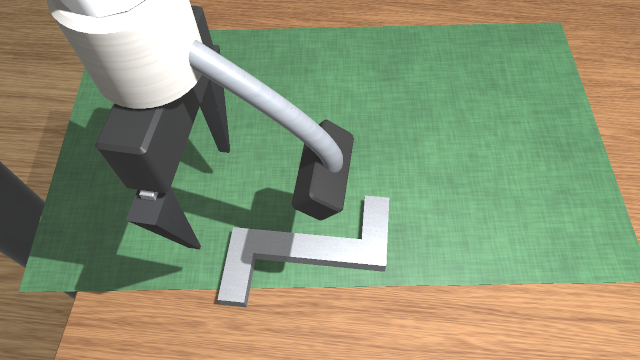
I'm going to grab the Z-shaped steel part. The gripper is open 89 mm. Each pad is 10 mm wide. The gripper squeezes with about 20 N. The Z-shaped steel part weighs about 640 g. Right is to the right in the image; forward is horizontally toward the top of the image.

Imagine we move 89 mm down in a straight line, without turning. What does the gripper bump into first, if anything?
The table
